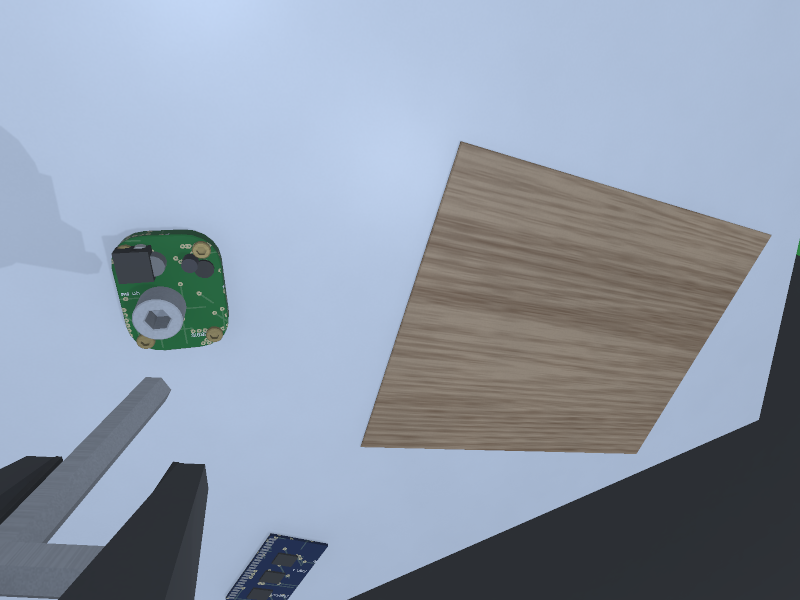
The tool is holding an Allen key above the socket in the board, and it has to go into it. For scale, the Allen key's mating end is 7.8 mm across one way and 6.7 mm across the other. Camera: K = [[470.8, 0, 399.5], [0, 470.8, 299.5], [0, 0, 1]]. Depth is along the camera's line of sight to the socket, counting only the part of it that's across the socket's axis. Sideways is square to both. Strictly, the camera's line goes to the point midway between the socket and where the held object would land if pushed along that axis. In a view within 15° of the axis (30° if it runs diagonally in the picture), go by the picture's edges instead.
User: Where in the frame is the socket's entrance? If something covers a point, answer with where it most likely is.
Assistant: (157, 320)

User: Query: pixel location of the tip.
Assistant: (156, 388)

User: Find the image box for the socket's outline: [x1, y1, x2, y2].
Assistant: [144, 310, 170, 329]

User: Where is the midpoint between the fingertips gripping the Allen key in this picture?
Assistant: (120, 469)

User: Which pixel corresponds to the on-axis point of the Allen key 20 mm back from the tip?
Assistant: (109, 440)

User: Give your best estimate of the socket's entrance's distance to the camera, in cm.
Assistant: 17.7 cm

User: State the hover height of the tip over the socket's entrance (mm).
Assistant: 47

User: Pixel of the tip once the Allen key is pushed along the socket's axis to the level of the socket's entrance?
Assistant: (180, 302)

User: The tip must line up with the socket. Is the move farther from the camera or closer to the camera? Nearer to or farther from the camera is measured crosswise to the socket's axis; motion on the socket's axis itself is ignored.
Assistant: Farther

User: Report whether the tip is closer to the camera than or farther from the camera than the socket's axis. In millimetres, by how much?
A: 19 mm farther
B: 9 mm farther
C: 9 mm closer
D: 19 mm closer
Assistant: C

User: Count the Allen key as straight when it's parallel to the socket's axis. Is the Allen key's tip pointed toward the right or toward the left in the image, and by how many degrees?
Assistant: Toward the right, 18°

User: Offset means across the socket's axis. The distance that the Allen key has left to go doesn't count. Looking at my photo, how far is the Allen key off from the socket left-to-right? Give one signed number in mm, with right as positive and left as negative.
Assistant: +5 mm

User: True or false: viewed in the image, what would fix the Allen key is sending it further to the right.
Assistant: False
